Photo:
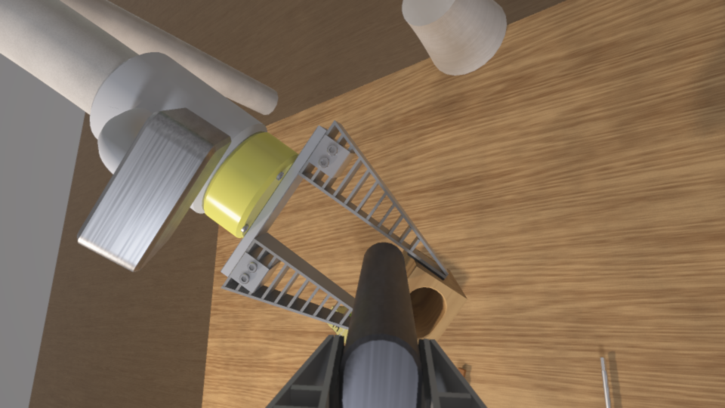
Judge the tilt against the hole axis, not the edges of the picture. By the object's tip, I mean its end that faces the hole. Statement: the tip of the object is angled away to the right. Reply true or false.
true
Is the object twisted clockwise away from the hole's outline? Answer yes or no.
No
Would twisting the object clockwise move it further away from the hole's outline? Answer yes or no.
No
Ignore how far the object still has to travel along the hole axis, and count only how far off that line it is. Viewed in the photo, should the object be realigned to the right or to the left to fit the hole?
Right
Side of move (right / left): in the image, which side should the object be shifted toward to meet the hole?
Right
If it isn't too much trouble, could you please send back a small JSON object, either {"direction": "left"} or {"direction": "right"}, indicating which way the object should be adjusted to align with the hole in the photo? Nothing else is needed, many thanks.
{"direction": "right"}
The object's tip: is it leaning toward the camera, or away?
away
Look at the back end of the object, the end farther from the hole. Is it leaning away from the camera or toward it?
Toward it
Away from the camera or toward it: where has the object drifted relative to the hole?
Toward it
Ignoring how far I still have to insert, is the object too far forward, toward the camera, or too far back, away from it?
It's too far forward.
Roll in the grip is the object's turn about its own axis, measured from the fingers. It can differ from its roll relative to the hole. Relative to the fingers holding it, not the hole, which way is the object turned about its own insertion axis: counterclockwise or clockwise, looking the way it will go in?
Clockwise
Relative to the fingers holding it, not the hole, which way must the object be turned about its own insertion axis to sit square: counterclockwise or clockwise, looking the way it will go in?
Counterclockwise
